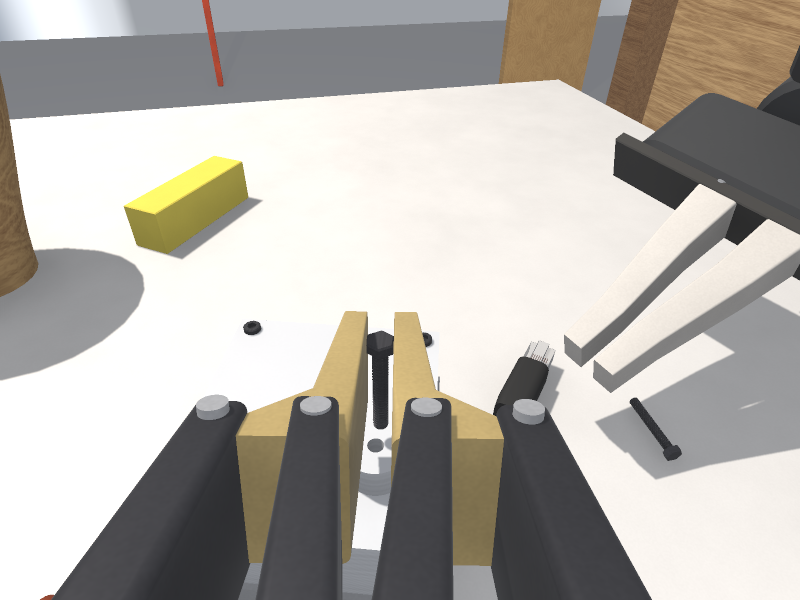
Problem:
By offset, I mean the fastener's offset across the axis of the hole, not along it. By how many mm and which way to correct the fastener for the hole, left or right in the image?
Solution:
1.4 mm left

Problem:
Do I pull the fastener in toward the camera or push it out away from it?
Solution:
Pull it in toward the camera, 2.4 mm.

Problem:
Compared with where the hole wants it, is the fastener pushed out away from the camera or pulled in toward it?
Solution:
Pushed out

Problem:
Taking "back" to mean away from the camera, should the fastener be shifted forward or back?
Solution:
forward
